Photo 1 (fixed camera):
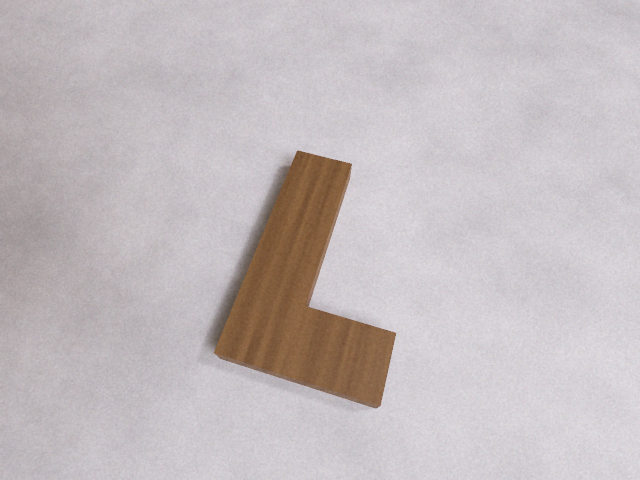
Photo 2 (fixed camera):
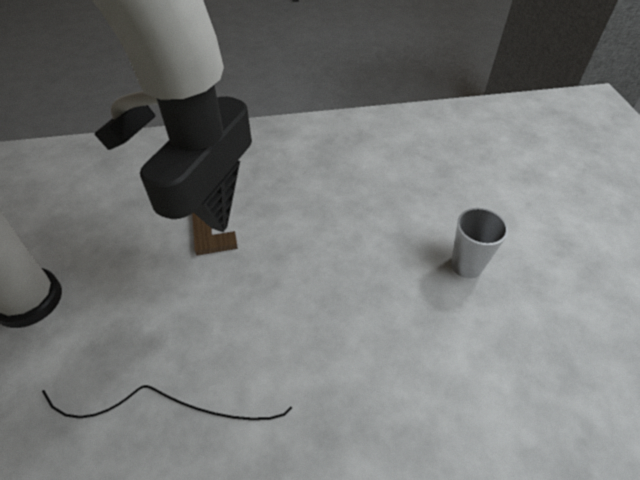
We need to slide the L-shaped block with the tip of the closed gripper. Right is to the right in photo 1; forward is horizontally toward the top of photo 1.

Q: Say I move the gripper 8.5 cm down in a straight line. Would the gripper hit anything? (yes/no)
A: no
